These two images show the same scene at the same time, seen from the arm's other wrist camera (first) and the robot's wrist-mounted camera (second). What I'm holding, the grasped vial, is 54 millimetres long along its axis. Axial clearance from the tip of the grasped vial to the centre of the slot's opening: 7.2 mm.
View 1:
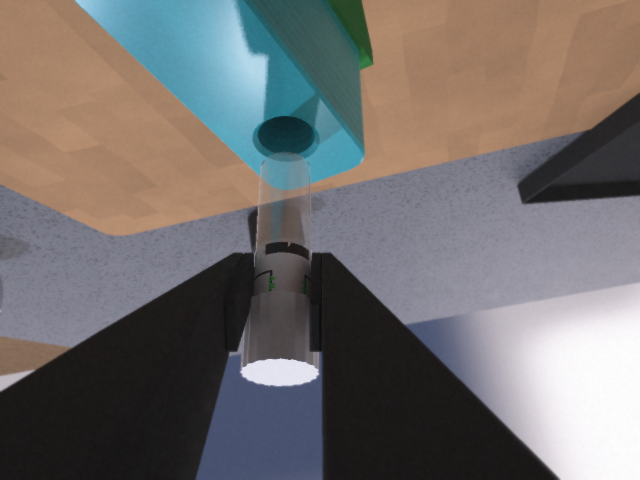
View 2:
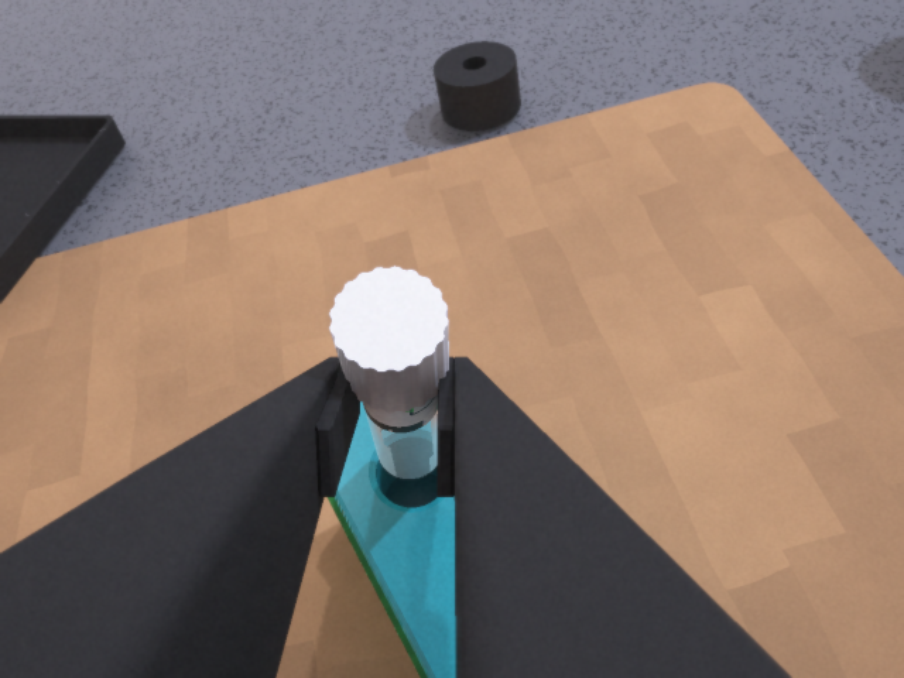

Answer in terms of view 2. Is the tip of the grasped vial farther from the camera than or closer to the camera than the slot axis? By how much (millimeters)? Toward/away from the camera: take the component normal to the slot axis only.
1.9 mm farther
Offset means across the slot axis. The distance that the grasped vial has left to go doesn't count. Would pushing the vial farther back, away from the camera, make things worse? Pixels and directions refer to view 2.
Yes
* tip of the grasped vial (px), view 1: (285, 166)
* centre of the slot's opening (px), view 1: (286, 140)
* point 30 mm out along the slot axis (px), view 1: (282, 238)
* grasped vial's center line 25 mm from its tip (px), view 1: (283, 251)
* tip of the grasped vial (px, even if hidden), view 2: (410, 448)
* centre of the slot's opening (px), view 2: (412, 469)
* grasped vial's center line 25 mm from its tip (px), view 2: (402, 399)
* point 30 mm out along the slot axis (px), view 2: (403, 414)
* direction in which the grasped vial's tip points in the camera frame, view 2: [0.01, 0.44, 0.90]
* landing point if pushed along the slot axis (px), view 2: (412, 460)
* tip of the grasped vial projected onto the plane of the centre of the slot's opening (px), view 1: (286, 145)
